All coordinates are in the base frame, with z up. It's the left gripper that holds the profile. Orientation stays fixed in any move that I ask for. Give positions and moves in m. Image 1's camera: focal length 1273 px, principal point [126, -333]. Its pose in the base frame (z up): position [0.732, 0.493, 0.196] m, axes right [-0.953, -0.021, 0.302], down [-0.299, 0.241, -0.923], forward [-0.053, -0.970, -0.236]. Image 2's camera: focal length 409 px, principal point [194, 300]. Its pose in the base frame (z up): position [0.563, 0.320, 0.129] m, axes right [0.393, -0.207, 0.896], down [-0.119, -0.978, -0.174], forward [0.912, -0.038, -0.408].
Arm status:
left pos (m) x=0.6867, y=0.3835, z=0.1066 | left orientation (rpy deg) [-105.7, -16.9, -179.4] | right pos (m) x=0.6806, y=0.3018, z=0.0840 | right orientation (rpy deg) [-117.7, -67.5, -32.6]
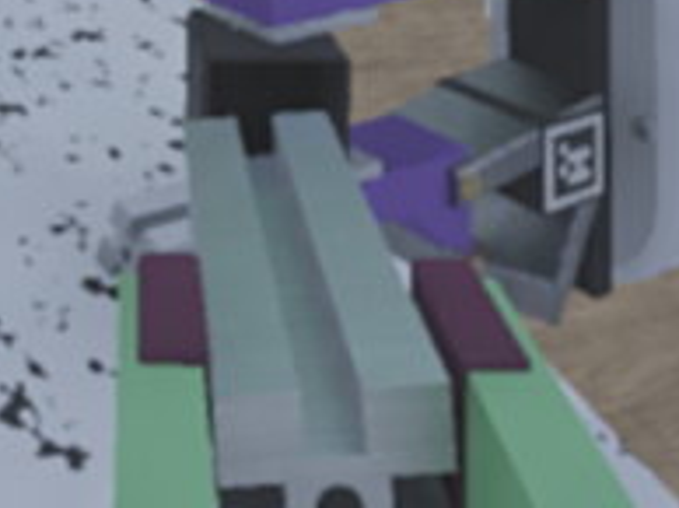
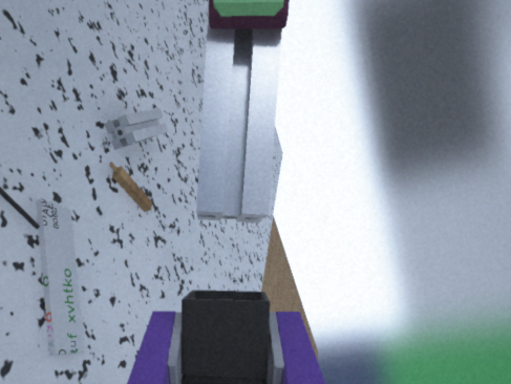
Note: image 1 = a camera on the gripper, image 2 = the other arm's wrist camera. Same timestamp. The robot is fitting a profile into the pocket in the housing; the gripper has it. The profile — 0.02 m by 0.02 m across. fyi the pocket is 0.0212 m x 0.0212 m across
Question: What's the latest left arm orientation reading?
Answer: [-105.7, -16.9, -179.4]
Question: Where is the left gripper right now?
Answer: x=0.6867, y=0.3835, z=0.1066
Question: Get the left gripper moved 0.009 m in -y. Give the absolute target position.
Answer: x=0.6867, y=0.3745, z=0.1066
